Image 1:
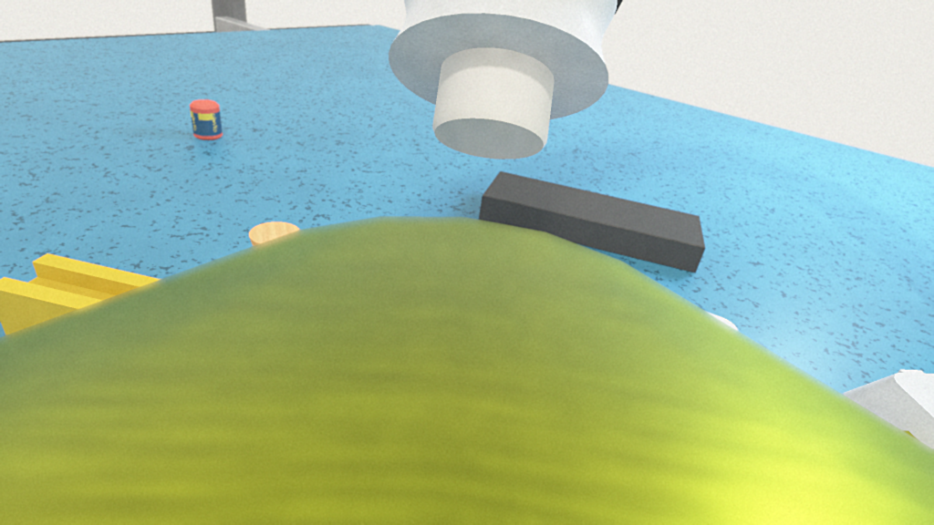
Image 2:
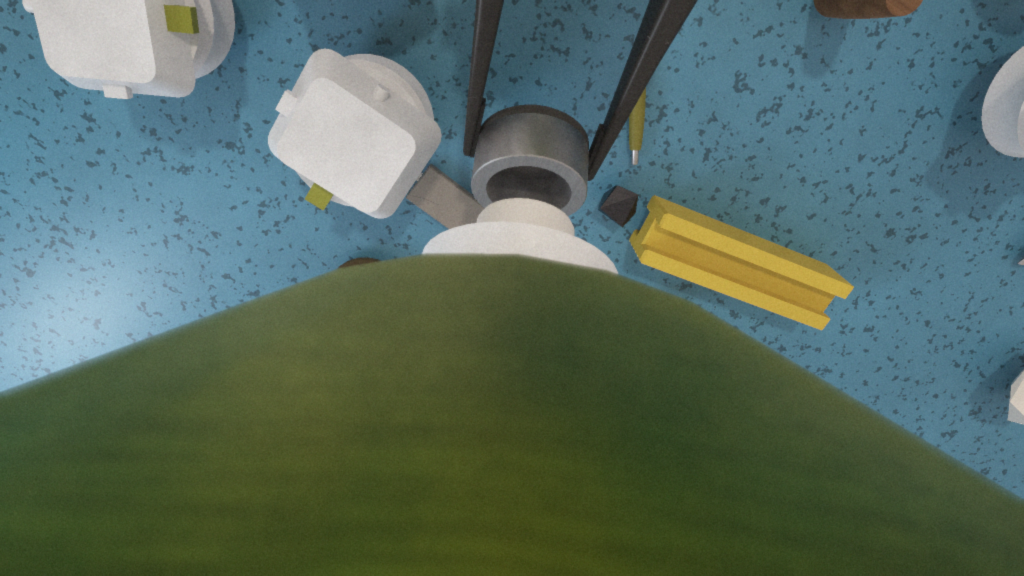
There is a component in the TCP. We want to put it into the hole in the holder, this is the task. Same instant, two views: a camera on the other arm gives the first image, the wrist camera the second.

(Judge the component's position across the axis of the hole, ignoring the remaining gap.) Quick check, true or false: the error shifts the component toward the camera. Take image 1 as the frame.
True

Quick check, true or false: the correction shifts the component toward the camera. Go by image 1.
False

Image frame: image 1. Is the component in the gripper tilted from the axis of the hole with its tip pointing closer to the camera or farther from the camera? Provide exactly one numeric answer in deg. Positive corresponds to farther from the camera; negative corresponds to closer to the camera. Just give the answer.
-0.4

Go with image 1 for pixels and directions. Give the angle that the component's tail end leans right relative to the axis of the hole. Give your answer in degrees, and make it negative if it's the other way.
2.1

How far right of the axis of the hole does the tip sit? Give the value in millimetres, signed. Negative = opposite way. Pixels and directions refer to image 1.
4.9

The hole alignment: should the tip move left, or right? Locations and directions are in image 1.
Left
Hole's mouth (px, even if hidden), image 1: (459, 261)
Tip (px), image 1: (488, 140)
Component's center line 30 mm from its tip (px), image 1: (502, 34)
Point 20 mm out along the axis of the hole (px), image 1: (466, 196)
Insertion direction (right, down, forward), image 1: [-0.09, 0.99, -0.12]
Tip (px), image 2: (525, 225)
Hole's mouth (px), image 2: (528, 192)
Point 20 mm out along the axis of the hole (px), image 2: (524, 239)
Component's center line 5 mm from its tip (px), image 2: (524, 239)
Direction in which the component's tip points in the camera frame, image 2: [0.12, -0.89, 0.43]
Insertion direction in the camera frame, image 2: [0.09, -0.90, 0.43]
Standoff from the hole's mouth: 29.5 mm
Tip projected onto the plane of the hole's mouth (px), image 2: (532, 149)
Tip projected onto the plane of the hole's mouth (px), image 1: (478, 251)

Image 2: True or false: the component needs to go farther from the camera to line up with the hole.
True

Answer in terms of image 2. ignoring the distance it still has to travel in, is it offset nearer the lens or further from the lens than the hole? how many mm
nearer the lens, 24.8 mm
